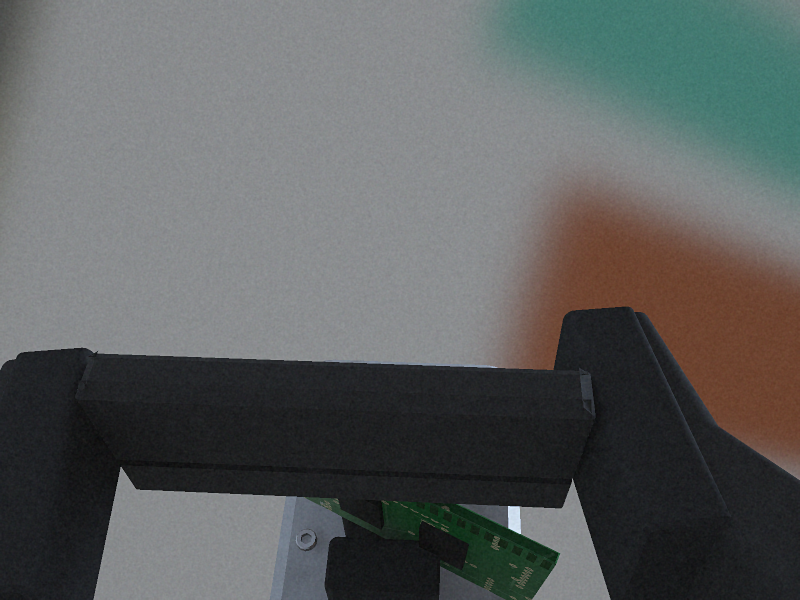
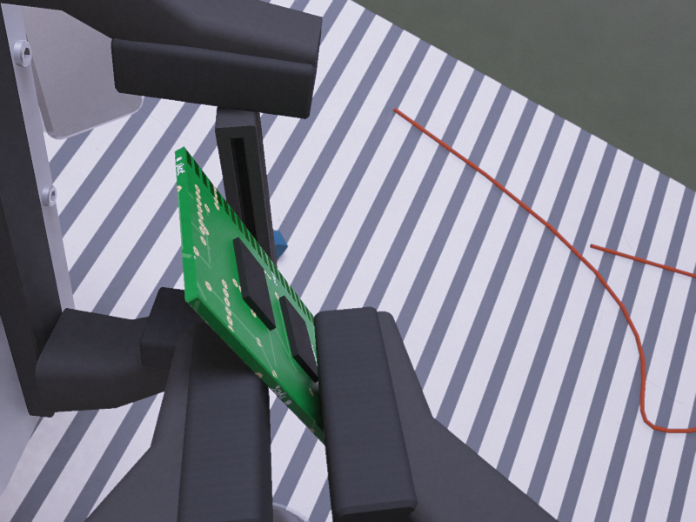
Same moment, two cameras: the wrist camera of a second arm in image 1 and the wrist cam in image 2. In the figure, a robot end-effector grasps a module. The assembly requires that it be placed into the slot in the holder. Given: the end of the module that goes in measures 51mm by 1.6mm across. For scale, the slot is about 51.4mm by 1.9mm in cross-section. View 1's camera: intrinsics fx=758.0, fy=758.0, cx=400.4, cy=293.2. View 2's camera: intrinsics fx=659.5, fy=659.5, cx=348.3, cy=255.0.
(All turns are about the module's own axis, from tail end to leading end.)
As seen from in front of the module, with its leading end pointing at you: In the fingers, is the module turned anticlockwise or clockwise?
Clockwise
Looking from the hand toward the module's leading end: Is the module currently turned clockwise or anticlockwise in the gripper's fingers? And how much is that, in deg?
Anticlockwise, 23 deg
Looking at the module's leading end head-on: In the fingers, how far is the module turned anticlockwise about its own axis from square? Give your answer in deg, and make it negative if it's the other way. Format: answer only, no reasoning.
-23
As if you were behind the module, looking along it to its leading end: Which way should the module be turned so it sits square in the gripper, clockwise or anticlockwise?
Clockwise
